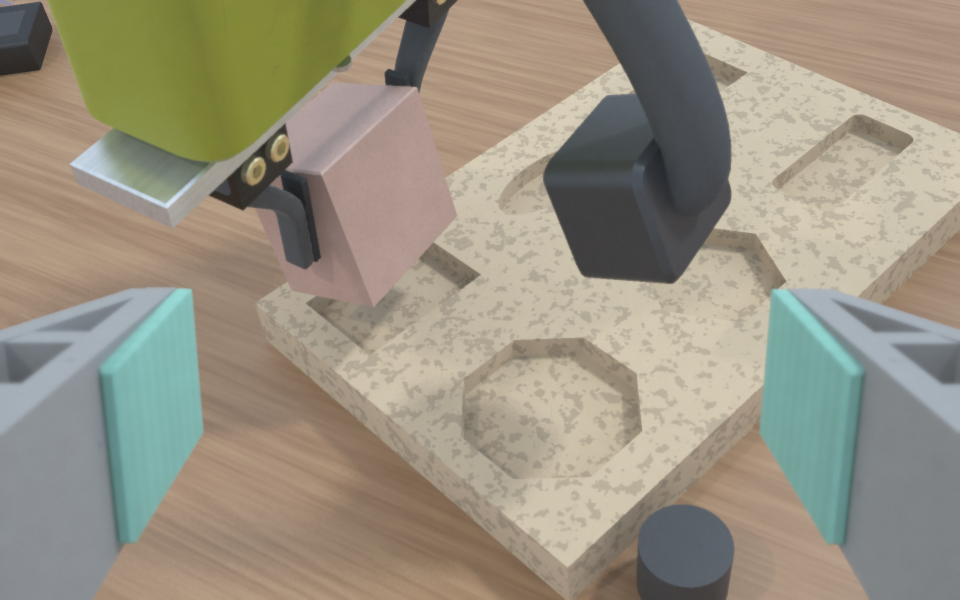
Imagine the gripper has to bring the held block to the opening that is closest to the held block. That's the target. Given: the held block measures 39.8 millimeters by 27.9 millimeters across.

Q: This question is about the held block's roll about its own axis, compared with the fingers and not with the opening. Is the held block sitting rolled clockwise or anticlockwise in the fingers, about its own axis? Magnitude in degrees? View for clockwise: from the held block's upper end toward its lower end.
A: anticlockwise, 1 degree
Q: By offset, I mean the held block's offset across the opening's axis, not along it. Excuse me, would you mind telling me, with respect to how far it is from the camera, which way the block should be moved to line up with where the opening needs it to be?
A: Farther from the camera
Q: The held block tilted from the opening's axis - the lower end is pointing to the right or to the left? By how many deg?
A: right, 8 degrees
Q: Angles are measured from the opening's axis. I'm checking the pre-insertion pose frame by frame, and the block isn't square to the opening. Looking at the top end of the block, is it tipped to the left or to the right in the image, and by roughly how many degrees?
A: To the left, about 8°
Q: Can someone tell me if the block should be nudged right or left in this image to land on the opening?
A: It should be nudged right.
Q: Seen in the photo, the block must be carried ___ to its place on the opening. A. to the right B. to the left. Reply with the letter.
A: A
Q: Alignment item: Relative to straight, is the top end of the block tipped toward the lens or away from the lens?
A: The top end is tipped 10° away from the lens.
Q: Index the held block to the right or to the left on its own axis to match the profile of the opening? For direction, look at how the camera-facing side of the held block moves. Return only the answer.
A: left
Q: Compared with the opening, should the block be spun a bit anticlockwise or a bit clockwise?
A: clockwise
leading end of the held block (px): x=376, y=254
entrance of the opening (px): x=393, y=288
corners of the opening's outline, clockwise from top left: x=305, y=303, x=414, y=229, x=481, y=274, x=369, y=355
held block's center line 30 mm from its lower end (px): x=340, y=158
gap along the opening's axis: 15 mm
